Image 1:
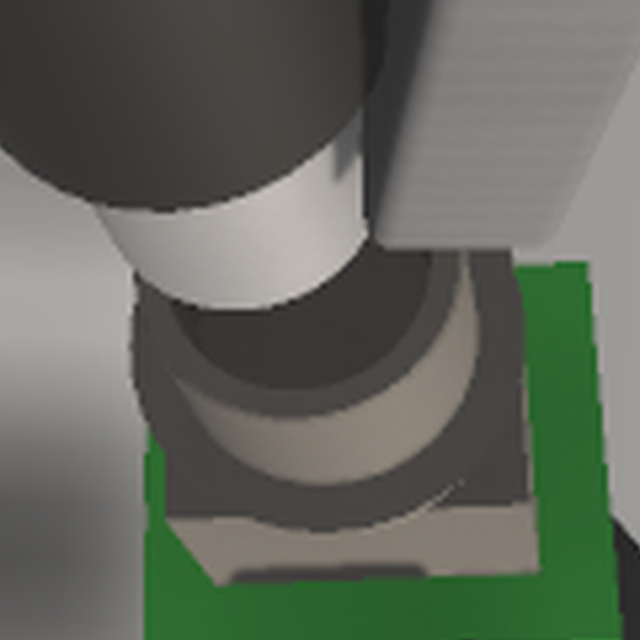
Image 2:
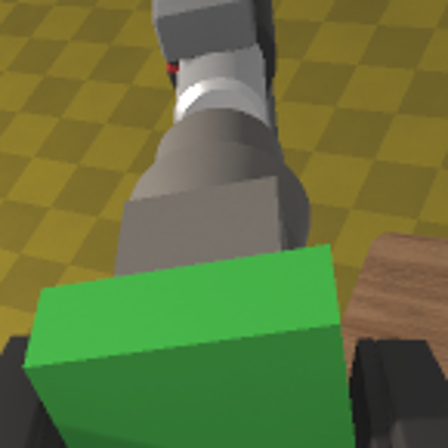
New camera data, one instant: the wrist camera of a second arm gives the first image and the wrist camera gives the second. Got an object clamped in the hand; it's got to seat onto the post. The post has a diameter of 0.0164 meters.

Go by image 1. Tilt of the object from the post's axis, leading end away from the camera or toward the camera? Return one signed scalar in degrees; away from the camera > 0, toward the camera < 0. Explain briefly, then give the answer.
Leading end at [296, 260]
50 mm back along its center line: [374, 463]
If it were straight, that would be at [373, 463]
The difference has a component of 0.3 px toward the camera
At about 11.93 px/mm, that's 0.3 / 11.93 = 0.0 mm
Its rear end leans asin(0.0 / 50) = 0° that way
Answer: 0
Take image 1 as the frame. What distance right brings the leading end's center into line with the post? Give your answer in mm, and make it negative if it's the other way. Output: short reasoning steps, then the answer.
Leading end at [296, 260], post at [244, 179]
Gap along the axis ≈ 14.3 mm
Pushed straight on, it lands at [264, 175]
Its miss has a component of 20.0 px right
Scale that way ≈ 17.6 px/mm
Offset = 20.0 / 17.6 = 1.1 mm
Answer: -1.1
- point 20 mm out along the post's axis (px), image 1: [290, 293]
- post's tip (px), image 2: [220, 126]
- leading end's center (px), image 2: [220, 166]
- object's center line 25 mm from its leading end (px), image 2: [218, 265]
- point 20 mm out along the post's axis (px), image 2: [220, 193]
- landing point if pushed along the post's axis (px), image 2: [220, 120]
